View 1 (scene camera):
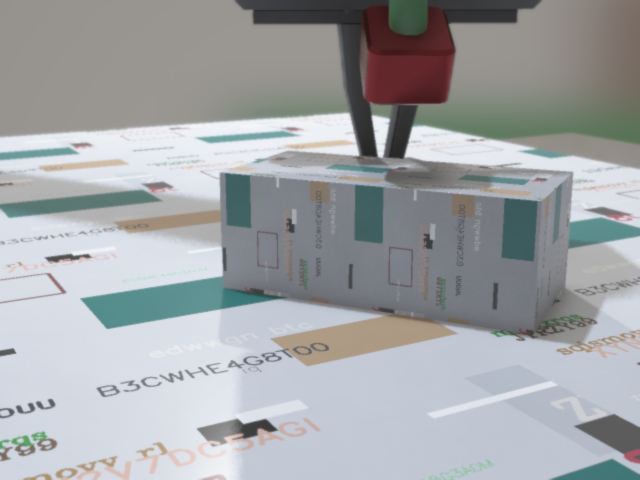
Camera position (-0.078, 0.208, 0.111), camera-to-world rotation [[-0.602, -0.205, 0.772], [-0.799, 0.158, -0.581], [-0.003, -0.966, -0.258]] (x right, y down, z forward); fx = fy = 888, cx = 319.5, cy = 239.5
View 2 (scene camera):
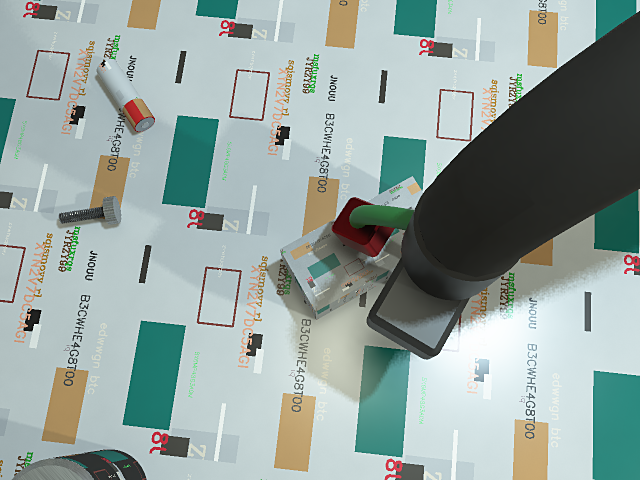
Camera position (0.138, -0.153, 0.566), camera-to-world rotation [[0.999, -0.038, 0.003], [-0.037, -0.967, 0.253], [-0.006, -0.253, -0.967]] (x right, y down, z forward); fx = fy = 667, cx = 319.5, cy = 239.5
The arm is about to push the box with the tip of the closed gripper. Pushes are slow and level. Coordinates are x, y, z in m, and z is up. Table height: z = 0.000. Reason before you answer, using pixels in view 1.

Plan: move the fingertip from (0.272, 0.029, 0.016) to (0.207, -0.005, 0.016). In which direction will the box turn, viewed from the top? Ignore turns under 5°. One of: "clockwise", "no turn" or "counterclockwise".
Center of mass: (394, 230)
Path: (168, 222) to (317, 240)
The line of the push goes through the center of mass.
That leaves almost no lever to turn it.
Answer: no turn
